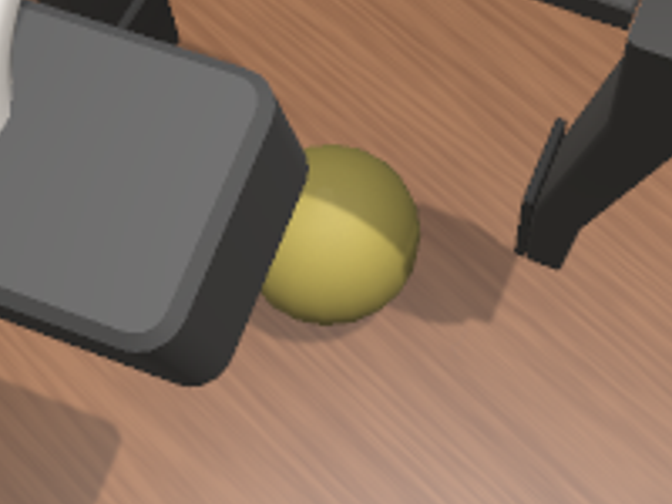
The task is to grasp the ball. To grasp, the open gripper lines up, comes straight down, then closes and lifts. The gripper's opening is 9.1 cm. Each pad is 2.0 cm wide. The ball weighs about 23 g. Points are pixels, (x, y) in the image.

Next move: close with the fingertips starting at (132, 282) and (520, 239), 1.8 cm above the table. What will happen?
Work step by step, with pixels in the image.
Way in: clear.
The fingers overlap it by 2.4 cm from their tips.
Width at the pads: 4.1 cm
Once gripped, the pads press on it head-on.
Weight: about 23 g
Center of mass: (330, 234), 0.5 cm horizontally from the middle of where it's gripped
The pads can hold that.
Answer: It's held firmly, and lifts cleanly.
